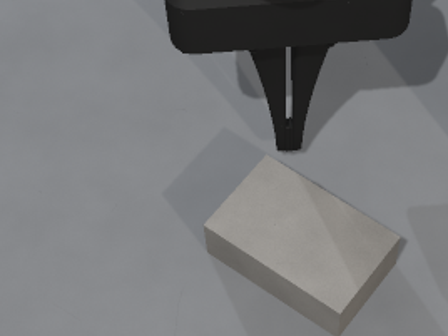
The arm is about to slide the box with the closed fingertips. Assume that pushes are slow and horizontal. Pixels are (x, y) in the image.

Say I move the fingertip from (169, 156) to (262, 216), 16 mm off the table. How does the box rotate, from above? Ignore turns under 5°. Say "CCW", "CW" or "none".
none
